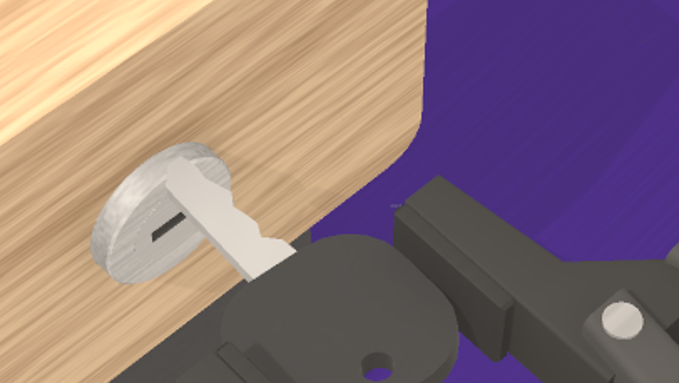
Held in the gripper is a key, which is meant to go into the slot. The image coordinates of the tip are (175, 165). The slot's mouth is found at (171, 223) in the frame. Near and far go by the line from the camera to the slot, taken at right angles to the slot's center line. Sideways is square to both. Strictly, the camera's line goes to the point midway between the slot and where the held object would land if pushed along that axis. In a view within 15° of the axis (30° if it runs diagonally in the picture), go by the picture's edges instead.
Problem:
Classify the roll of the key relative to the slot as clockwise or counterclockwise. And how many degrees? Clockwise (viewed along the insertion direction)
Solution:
0°

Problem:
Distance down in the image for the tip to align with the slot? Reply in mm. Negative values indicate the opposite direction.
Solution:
5.8

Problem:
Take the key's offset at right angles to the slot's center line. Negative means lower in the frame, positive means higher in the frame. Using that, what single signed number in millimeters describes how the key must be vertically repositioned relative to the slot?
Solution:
-5.8 mm

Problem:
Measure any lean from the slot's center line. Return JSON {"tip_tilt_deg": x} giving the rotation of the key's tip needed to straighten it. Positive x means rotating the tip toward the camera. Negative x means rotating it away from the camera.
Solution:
{"tip_tilt_deg": 9}

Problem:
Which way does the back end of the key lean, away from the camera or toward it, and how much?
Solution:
Toward the camera, 9 degrees.

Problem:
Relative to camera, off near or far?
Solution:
Near

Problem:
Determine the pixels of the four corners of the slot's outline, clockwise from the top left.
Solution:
(151, 233), (190, 203), (192, 213), (152, 242)

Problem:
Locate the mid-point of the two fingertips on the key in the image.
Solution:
(312, 302)

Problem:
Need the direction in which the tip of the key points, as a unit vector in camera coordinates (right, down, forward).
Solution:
[-0.60, -0.55, 0.57]

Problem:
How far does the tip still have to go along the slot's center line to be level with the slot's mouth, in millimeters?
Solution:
2.4 mm

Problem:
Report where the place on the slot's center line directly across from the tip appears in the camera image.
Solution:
(183, 234)

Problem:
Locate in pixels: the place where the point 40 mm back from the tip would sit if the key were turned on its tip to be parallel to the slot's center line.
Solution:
(393, 369)

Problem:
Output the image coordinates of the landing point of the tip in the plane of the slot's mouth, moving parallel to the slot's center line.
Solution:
(163, 154)

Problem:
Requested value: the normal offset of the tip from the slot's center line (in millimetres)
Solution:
15.8 mm
